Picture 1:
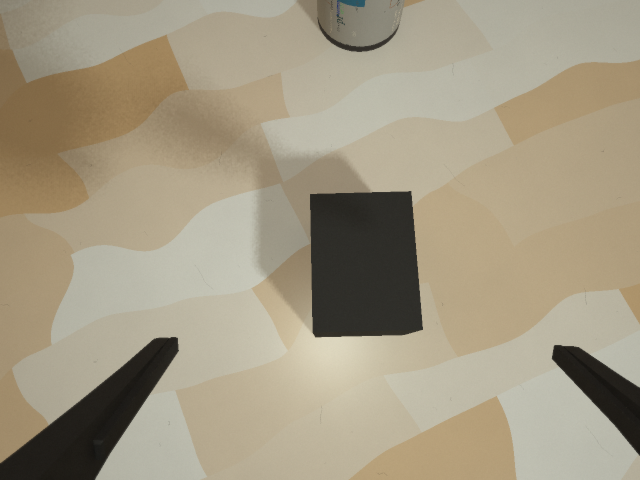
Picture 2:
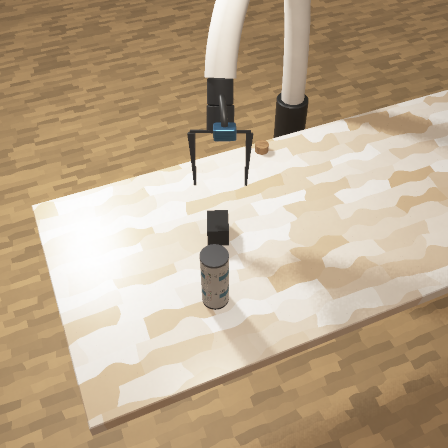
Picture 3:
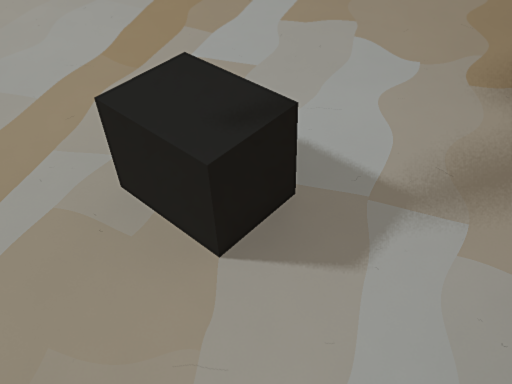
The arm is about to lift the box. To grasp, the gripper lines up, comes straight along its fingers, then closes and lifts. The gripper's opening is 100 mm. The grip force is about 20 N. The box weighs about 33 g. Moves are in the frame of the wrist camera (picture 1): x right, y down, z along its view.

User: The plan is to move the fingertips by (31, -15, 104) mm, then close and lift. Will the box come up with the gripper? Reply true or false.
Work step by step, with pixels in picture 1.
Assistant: Open fingertips: (306, 264) and (504, 268)
Their height above the table: 15 mm
Way in: clear.
The fingers overlap it by 37 mm from their tips.
Width at the pads: 45 mm
Once gripped, the pads press on it head-on.
Weight: about 33 g
Center of mass: (360, 269)
The pads can hold that.
Answer: true

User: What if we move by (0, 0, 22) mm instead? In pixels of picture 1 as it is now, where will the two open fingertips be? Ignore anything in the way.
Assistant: (200, 327) and (515, 333)

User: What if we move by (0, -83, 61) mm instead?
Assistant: (226, 107) and (471, 109)

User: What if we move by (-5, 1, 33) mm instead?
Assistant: (194, 323) and (485, 329)

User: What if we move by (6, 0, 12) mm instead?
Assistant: (211, 334) and (551, 341)

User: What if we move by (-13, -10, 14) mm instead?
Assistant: (150, 298) and (483, 304)

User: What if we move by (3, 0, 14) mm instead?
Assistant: (204, 332) and (538, 339)

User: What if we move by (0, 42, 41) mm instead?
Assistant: (215, 432) and (491, 439)
